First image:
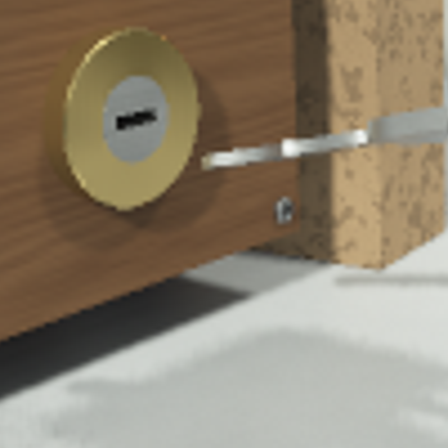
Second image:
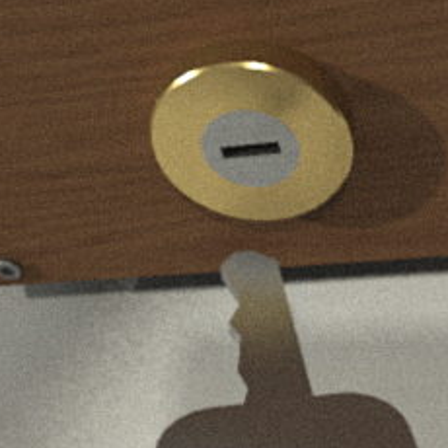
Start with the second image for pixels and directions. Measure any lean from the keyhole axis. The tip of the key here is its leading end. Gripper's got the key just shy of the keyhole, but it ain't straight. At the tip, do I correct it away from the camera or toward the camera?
Toward
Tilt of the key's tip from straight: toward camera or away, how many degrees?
Away, 17.9°
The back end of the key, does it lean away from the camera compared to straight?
No
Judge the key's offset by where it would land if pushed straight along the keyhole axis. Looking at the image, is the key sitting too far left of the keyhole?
No
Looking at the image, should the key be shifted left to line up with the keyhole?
Yes
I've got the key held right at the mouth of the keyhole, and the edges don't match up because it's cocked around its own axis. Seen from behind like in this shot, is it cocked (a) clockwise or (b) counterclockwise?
a
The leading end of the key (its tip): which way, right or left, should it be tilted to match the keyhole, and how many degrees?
Right, 11.7°
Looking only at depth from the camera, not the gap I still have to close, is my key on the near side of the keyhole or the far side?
It's on the far side.
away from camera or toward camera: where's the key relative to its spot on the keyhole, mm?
away from camera, 4.9 mm
